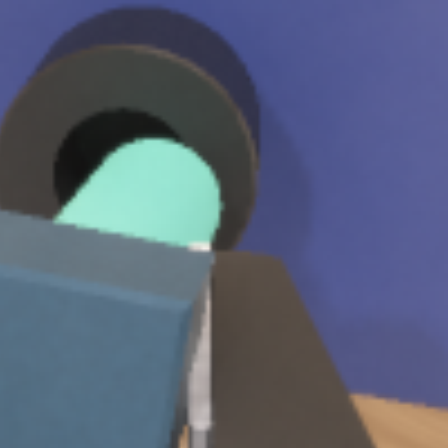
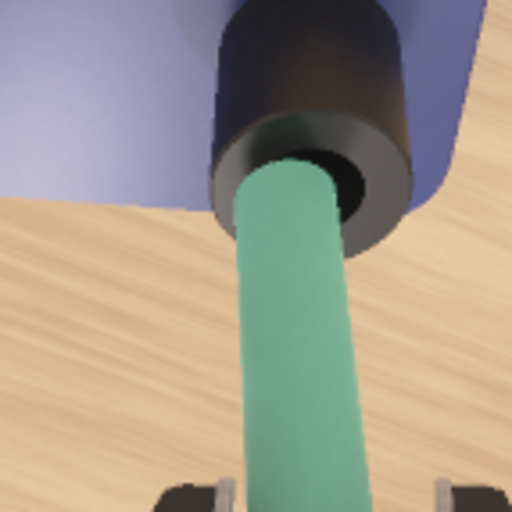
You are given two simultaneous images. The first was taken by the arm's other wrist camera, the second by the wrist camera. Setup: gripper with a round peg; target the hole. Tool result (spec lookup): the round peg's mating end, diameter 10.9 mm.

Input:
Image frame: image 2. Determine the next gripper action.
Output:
Swing the round peg's back end 4° left and 2° closer to the camera, pivoting on its tip. Shift the round peg 2.9 mm right and 1.5 mm farther from the camera. Then guide it straight in.
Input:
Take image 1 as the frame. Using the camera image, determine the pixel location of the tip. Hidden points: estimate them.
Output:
[156, 201]
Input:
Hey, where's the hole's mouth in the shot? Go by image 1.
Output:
[123, 178]
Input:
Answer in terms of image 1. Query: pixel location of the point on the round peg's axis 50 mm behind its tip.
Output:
[28, 401]
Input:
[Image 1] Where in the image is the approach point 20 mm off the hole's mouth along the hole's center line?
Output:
[100, 246]
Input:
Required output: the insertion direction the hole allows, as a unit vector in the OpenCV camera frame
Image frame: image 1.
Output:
[0.06, -0.30, 0.95]
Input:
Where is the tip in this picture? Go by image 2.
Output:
[284, 192]
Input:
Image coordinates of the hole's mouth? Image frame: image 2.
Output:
[311, 190]
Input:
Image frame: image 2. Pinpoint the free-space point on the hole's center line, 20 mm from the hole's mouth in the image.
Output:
[313, 361]
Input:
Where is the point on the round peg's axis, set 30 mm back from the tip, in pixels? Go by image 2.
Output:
[307, 479]
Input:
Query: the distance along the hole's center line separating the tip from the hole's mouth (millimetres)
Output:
1.6 mm
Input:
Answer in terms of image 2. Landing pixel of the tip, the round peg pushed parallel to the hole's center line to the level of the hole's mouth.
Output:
[285, 180]
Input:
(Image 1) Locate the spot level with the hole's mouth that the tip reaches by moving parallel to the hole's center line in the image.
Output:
[157, 196]
